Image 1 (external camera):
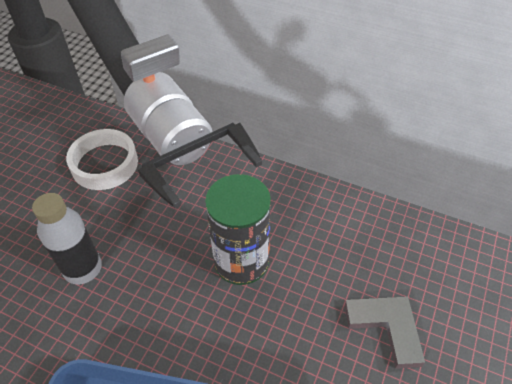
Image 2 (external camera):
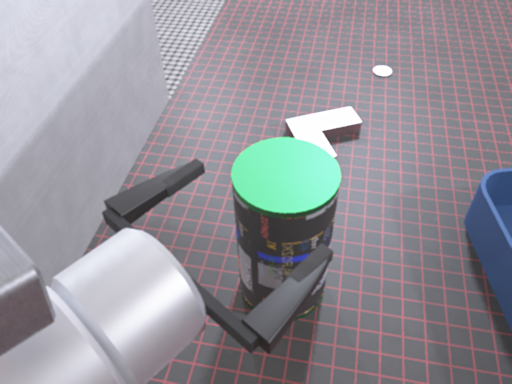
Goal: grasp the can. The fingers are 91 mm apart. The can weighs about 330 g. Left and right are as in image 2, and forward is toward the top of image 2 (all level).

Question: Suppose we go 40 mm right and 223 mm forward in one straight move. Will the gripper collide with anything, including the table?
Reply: Yes
